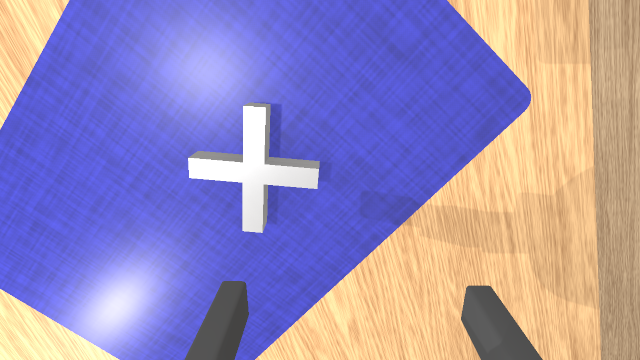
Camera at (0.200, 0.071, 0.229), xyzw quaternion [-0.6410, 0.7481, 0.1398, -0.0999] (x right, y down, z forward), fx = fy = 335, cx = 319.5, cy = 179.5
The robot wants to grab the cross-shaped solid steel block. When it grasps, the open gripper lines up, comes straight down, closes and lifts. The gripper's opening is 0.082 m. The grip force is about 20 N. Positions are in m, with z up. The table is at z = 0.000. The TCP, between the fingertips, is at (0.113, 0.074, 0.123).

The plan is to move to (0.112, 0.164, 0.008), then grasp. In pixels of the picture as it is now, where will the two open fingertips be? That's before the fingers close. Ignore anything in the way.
(165, 207) and (277, 208)

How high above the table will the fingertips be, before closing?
0.008 m

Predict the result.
It's held firmly, and lifts cleanly.
